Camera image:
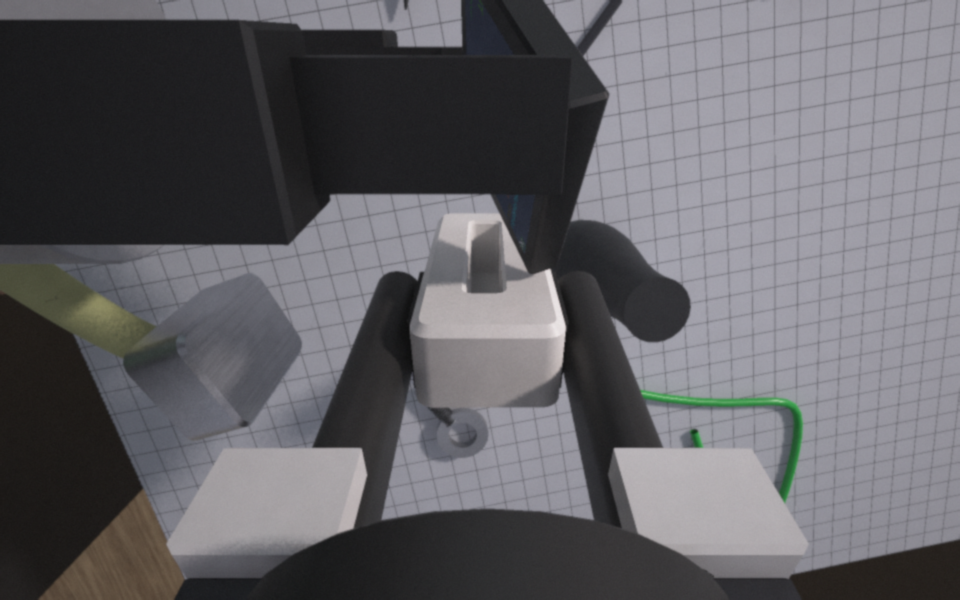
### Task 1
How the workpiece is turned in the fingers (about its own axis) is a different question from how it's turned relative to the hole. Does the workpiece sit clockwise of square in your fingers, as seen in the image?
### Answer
No
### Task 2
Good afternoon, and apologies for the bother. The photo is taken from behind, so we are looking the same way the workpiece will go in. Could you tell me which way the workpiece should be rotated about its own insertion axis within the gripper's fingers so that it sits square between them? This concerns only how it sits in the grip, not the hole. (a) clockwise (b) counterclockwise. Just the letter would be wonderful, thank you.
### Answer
a
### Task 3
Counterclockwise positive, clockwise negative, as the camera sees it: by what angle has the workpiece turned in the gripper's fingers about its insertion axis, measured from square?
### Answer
22°
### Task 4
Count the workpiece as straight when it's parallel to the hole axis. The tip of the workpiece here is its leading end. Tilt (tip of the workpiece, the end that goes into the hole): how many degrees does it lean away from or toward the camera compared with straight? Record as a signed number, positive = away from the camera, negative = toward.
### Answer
34°
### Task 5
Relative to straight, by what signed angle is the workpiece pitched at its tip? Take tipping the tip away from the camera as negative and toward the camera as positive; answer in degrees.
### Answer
-34°
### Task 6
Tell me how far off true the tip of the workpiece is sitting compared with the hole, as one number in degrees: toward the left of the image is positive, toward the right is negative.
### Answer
2°
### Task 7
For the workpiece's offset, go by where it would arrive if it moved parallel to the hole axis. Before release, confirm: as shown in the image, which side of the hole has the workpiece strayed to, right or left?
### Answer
Right
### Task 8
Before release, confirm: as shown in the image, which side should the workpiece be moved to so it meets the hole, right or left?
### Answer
Left
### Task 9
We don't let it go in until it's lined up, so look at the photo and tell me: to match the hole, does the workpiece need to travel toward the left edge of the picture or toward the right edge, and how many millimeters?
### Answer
Toward the left edge, 6.8 mm
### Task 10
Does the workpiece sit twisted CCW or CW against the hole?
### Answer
It sits twisted 21° CCW.
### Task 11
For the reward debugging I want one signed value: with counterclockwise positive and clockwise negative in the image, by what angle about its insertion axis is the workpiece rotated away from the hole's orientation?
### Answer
21°
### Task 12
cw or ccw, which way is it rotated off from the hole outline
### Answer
ccw
